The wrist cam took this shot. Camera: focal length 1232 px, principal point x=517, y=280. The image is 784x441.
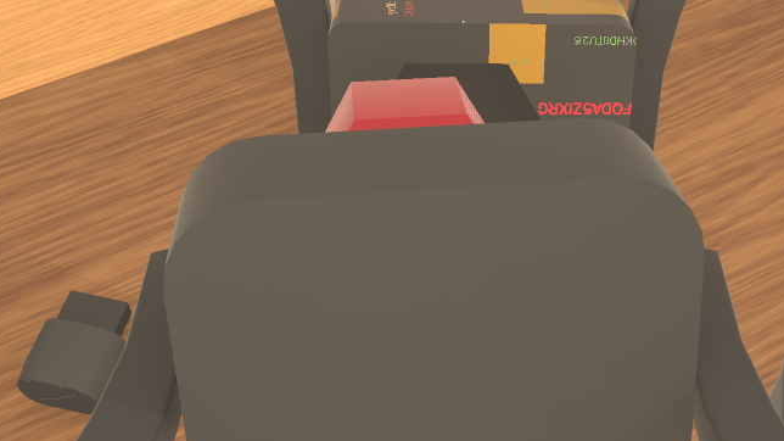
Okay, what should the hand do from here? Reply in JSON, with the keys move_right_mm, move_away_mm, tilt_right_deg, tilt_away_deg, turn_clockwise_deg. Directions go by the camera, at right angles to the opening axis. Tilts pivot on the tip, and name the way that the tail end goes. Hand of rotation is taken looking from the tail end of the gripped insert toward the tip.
{"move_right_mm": 7.6, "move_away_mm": 2.1, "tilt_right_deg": -5, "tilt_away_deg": 3, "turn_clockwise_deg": 2}
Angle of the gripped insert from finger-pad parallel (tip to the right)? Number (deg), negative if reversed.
-5.0
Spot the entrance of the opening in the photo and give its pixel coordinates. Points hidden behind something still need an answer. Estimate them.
x=456, y=144
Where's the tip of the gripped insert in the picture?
x=406, y=159
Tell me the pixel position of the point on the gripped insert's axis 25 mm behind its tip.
x=419, y=230
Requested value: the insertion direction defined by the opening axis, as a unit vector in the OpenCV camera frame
[-0.06, -0.51, 0.86]
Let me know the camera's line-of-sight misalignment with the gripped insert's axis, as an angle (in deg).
21.8
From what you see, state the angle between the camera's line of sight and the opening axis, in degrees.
24.1
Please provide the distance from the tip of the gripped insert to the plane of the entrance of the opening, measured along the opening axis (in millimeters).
10.3
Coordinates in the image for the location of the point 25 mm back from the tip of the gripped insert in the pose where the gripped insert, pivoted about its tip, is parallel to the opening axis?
x=402, y=240
